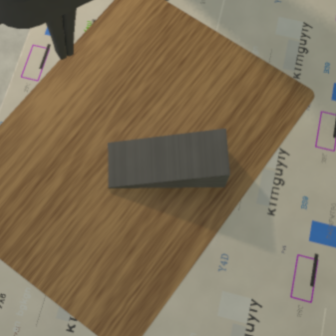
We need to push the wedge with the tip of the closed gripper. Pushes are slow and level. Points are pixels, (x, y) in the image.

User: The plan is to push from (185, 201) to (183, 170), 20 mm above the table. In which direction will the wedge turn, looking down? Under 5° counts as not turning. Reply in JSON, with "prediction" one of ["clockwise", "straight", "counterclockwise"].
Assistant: {"prediction": "straight"}

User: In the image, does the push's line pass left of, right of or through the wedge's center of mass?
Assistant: Through it

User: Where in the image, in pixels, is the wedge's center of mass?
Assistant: (182, 160)
